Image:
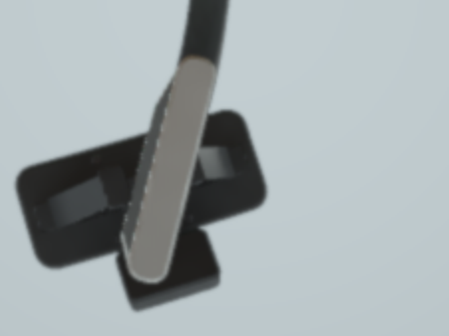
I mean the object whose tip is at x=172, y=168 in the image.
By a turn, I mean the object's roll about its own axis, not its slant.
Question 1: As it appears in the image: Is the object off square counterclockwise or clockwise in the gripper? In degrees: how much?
31° clockwise
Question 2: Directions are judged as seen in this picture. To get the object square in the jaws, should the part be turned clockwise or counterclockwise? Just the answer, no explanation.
counterclockwise
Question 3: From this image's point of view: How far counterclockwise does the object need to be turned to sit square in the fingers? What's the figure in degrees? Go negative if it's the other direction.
31
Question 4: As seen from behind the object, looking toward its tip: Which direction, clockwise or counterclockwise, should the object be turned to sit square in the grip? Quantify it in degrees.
31° clockwise
